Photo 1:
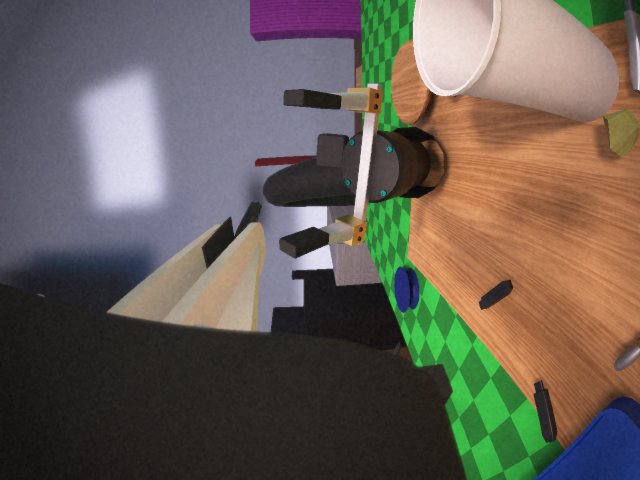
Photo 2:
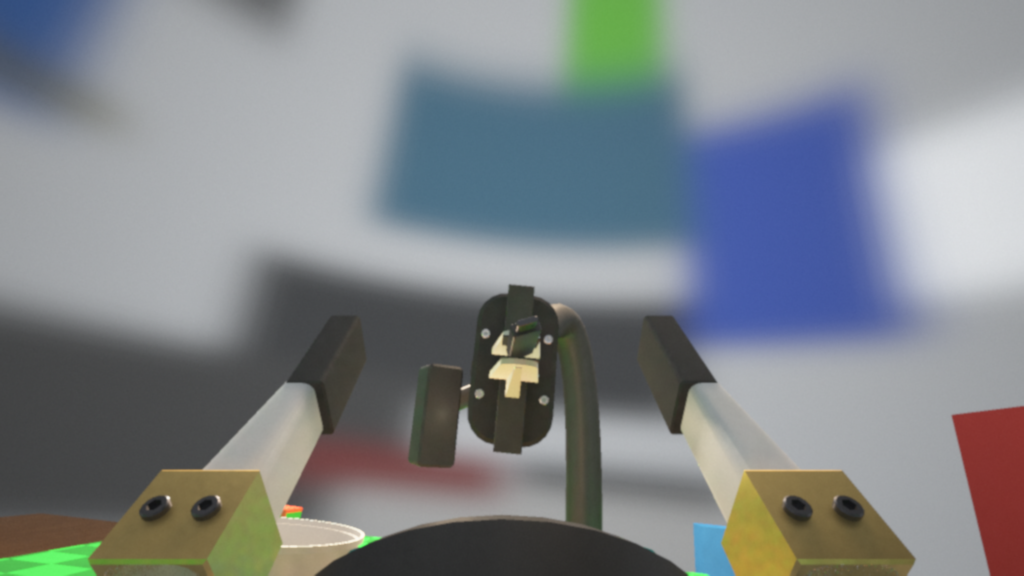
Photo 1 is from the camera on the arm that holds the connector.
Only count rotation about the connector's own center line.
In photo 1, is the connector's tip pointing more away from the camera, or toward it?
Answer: away
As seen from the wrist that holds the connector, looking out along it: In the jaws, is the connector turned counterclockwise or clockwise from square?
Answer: clockwise
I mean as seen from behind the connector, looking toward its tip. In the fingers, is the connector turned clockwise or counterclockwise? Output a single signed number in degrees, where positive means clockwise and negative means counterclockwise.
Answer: 21.9
